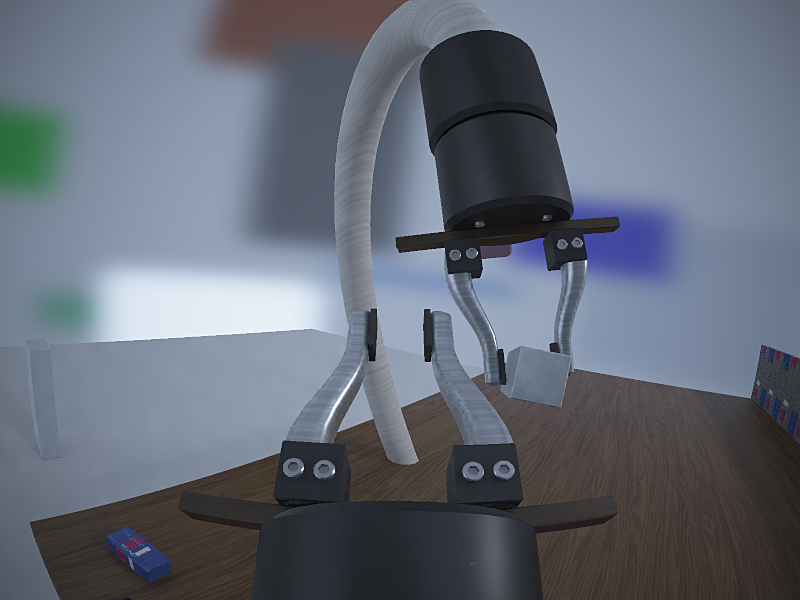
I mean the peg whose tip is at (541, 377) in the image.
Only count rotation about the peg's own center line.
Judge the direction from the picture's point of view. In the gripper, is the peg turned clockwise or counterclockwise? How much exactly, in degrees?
clockwise, 18°

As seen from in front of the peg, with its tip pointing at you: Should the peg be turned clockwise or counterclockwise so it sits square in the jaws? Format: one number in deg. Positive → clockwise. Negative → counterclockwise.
-18

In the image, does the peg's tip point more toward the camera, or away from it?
toward

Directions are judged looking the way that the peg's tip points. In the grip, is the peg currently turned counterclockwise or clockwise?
counterclockwise
